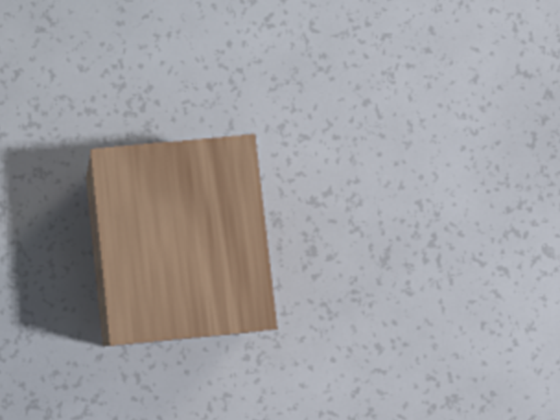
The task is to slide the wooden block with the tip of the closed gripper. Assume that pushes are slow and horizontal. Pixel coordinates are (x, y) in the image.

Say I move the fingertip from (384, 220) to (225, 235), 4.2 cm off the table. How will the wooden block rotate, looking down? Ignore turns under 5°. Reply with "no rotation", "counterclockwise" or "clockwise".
no rotation
